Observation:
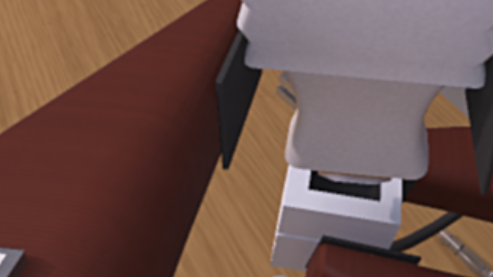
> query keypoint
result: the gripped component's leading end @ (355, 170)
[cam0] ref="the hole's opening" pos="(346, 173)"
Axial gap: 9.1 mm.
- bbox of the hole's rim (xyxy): [307, 146, 382, 201]
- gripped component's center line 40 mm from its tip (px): (368, 27)
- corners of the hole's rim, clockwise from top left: (314, 146), (382, 158), (380, 201), (307, 189)
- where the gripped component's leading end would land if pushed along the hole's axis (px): (346, 196)
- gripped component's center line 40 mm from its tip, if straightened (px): (411, 10)
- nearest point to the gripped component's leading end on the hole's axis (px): (355, 147)

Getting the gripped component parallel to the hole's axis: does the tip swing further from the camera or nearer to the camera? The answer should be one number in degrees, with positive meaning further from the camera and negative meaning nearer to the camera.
-8

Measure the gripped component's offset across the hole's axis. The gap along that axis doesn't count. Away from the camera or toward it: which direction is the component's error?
Toward the camera.

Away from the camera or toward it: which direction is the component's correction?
Away from the camera.

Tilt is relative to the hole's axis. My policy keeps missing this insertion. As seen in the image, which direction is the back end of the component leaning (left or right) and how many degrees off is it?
Left, 7 degrees

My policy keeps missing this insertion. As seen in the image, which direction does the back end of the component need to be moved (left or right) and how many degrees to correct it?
Right, 7 degrees

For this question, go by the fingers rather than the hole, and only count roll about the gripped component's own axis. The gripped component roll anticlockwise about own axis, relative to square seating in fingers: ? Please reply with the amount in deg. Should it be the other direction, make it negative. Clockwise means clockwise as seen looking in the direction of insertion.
0
